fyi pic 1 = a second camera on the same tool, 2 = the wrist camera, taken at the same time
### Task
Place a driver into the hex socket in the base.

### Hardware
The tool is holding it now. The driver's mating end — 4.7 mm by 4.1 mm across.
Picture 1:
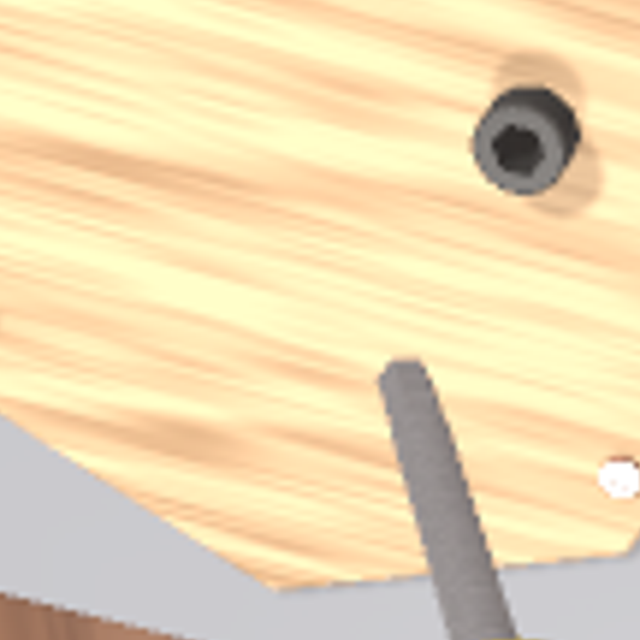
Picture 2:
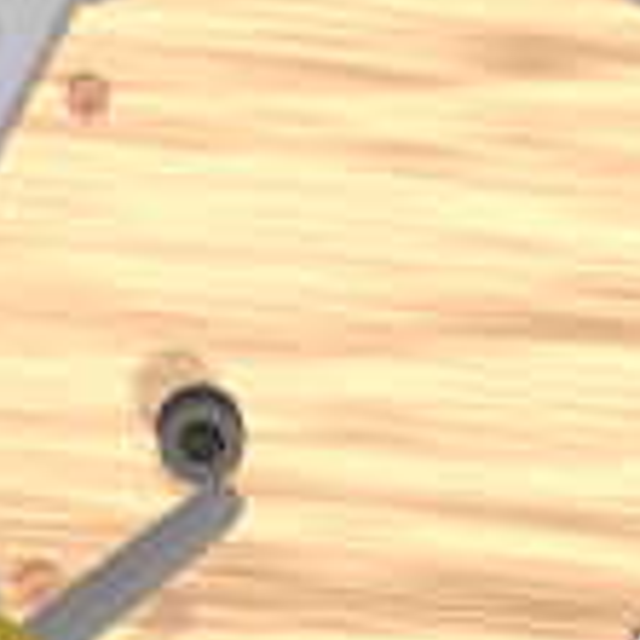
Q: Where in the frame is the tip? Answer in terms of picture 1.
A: [404, 379]
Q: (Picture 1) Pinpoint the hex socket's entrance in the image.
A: [518, 150]
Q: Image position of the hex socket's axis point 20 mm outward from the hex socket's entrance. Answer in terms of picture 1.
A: [470, 218]
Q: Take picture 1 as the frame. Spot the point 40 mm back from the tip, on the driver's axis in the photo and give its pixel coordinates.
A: [478, 620]
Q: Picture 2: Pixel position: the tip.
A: [222, 503]
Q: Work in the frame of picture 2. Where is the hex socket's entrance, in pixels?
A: [201, 443]
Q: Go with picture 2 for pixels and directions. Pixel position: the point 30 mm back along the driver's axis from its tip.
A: [99, 600]
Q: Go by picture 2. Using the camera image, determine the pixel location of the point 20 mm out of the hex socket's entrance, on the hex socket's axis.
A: [209, 502]
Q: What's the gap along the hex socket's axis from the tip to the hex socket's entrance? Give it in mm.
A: 41.6 mm
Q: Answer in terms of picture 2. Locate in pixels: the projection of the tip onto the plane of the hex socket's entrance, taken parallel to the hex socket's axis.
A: [204, 379]
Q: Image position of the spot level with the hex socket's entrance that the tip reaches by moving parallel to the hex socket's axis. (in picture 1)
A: [511, 218]
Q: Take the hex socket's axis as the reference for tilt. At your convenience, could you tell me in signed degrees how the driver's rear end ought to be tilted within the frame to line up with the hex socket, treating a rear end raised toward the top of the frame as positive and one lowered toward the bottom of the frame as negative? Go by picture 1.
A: +5°
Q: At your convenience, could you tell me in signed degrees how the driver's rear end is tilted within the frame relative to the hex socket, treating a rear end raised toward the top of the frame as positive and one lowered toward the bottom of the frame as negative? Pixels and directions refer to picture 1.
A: -5°
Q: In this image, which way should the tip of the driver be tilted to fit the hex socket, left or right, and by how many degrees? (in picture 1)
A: Right, 21 degrees
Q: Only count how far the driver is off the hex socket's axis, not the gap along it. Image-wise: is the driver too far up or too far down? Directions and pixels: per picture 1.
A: Too far down
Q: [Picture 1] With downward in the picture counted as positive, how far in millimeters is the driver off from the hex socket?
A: +6.8 mm
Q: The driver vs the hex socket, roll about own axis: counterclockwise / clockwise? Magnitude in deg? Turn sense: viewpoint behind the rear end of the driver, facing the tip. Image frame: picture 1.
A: Can't tell exactly from this view: somewhere between 18 degrees clockwise and 11 degrees counterclockwise. A closer look or another angle would help.
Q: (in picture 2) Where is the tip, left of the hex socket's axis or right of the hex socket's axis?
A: right
